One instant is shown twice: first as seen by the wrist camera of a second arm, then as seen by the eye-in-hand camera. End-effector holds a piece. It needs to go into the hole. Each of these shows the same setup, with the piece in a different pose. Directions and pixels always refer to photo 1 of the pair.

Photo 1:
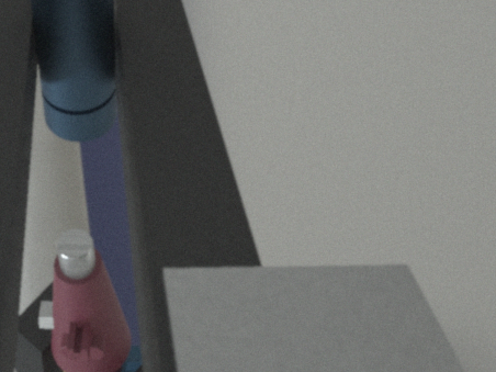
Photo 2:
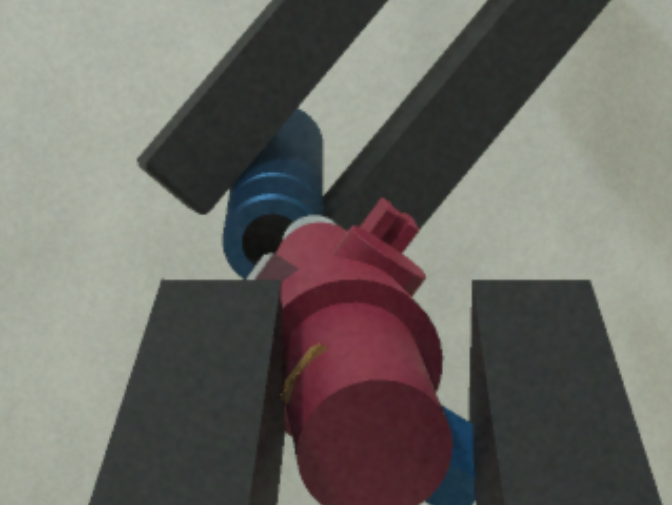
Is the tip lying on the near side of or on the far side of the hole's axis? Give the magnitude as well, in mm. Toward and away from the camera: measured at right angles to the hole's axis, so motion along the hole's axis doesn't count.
8.9 mm to the near side
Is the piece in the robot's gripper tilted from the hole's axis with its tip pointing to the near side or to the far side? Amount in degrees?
6 deg to the far side
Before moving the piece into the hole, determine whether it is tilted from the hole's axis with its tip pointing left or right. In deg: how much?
3 deg left
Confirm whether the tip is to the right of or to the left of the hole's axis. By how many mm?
2.6 mm left
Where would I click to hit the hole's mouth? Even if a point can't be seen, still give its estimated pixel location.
(80,114)
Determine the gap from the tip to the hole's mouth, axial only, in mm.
21.5

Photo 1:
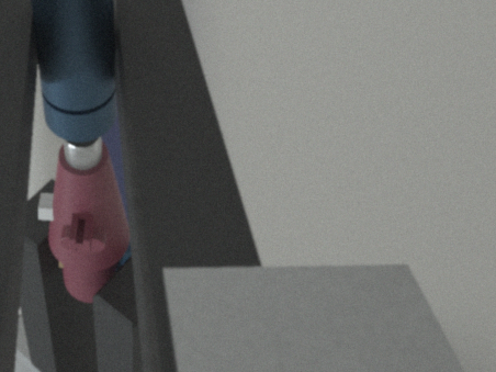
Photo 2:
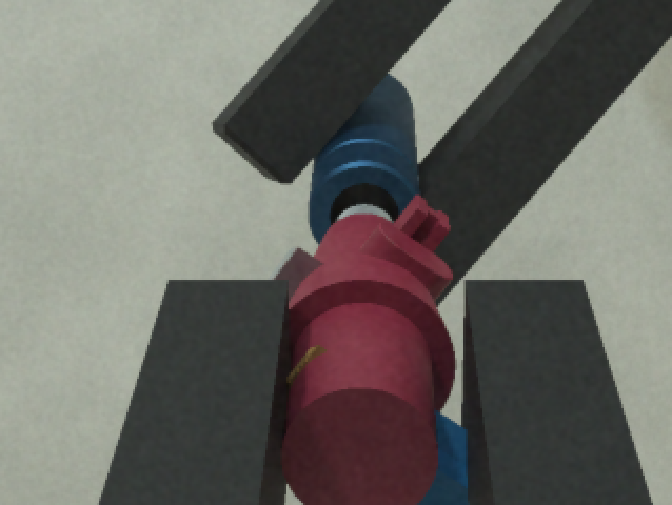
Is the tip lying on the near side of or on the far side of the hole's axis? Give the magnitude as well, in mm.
0.0 mm
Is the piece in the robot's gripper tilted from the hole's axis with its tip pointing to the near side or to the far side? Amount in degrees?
0 deg
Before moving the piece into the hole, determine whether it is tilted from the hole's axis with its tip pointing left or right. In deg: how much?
0 deg
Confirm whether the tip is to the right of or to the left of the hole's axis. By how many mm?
0.0 mm
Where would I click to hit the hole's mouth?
(80,114)
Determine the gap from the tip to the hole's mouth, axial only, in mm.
4.6

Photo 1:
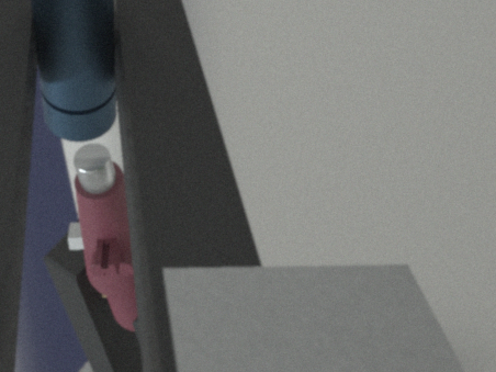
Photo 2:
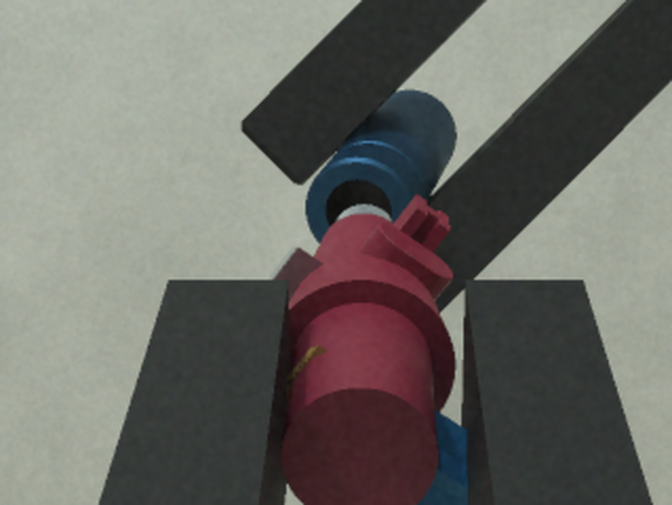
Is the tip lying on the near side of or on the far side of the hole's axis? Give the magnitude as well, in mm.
1.8 mm to the near side
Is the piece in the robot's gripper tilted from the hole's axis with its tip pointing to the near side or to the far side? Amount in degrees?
4 deg to the far side
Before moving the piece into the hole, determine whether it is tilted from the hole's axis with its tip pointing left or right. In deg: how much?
10 deg left
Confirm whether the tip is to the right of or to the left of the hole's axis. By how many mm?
1.2 mm right
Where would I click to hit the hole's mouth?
(80,114)
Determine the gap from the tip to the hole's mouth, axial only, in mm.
8.5

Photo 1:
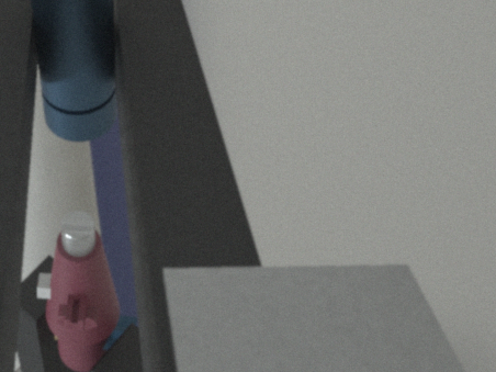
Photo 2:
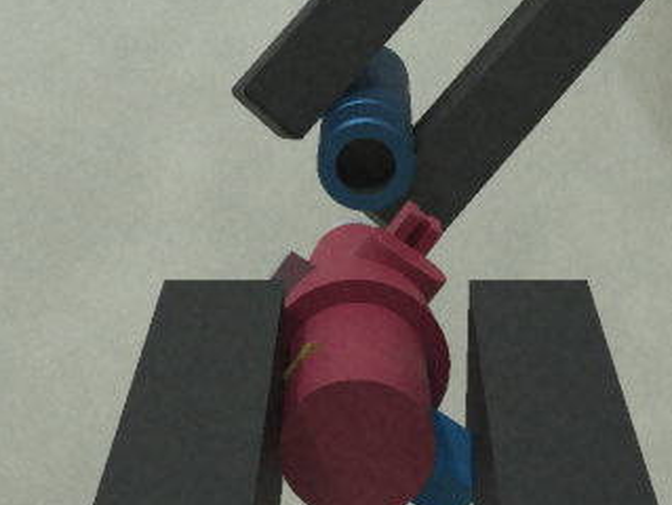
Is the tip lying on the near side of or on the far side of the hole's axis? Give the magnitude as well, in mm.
0.7 mm to the near side
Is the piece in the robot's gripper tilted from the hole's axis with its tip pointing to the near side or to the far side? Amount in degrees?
2 deg to the far side
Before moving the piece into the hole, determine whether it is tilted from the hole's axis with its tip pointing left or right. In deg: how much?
1 deg right
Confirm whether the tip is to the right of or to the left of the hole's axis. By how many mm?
1.9 mm left
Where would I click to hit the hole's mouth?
(80,114)
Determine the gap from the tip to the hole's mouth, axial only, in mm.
29.3

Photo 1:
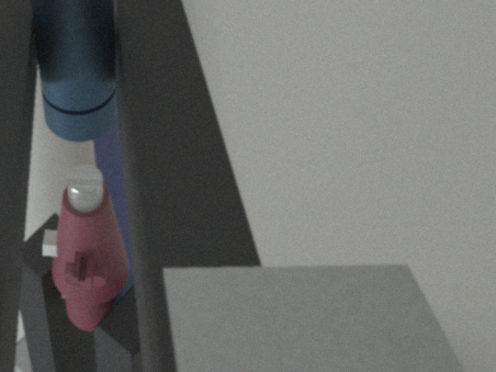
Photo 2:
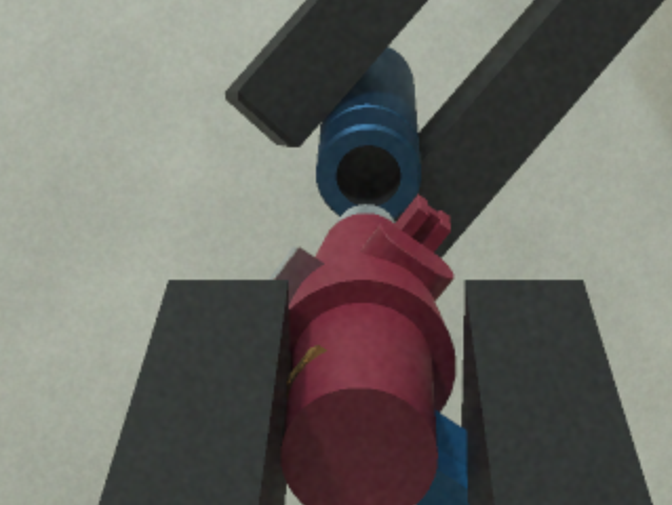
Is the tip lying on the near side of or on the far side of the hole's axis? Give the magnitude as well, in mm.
0.1 mm to the far side
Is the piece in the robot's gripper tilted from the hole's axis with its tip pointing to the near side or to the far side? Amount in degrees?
0 deg
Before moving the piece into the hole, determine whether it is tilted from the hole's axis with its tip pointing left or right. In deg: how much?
0 deg
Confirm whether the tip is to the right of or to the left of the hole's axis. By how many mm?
0.1 mm left
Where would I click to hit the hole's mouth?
(80,114)
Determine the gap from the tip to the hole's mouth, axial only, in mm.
16.8

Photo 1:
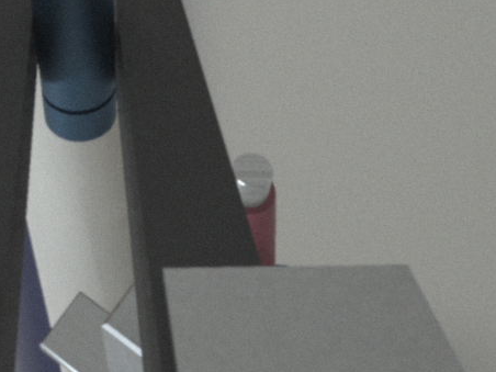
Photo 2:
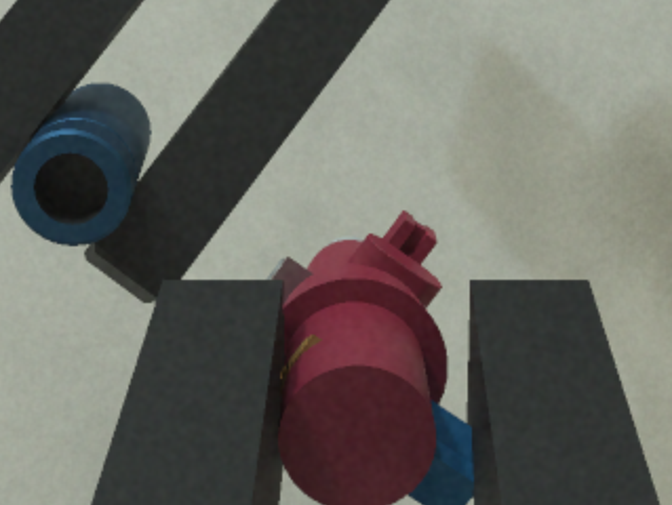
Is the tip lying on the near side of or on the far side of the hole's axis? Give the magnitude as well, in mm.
7.4 mm to the near side
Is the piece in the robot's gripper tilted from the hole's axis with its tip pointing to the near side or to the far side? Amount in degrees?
3 deg to the near side
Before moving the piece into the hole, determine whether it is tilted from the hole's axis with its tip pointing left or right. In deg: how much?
1 deg right
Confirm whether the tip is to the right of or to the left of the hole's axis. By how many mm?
25.7 mm right
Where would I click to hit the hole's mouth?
(80,114)
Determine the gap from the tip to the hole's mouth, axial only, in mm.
1.4
